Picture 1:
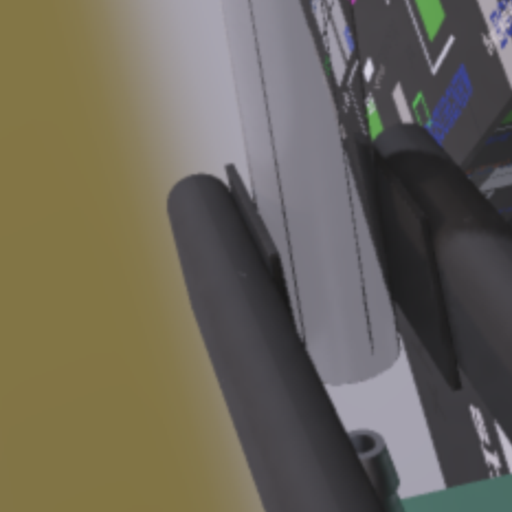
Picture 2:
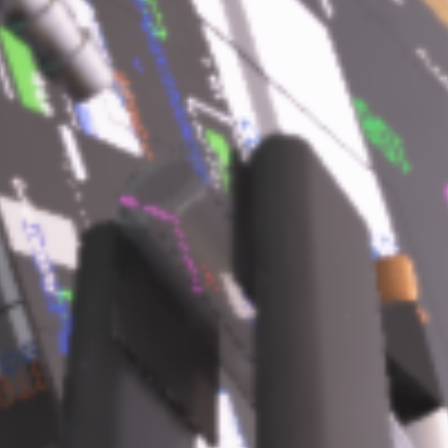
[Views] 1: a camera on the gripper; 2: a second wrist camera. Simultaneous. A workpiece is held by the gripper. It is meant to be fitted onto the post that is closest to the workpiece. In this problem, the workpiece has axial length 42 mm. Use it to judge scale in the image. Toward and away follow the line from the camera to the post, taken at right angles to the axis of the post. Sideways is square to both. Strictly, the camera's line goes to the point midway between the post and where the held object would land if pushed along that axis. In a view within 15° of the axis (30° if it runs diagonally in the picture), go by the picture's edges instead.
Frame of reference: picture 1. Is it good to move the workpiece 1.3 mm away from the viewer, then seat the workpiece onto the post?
No. Tilt the workpiece's tail end 3° to the left, pivoting on its leading end. Then make that move, and slide it straight on.
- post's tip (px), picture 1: (360, 443)
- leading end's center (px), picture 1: (339, 351)
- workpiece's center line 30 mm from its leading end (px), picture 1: (294, 62)
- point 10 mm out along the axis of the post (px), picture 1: (341, 356)
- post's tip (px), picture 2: (93, 86)
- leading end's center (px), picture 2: (165, 182)
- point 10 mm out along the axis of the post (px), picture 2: (154, 165)
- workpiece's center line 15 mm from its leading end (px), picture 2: (243, 295)
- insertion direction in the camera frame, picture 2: [-0.53, -0.69, -0.50]
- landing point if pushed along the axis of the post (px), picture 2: (94, 92)
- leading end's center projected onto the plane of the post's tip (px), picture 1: (361, 452)
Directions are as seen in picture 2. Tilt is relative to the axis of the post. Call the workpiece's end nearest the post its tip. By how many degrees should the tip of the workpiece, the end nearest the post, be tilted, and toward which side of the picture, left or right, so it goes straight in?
3° to the left
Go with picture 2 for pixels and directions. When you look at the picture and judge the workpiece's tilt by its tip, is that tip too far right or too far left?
The tip is too far right.
